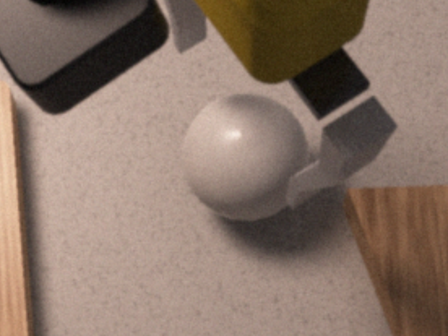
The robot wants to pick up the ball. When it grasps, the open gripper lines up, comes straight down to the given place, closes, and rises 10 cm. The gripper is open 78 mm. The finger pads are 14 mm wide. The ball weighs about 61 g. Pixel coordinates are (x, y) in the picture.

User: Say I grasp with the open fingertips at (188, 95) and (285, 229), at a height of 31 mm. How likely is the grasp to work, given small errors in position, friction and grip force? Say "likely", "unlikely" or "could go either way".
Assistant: likely
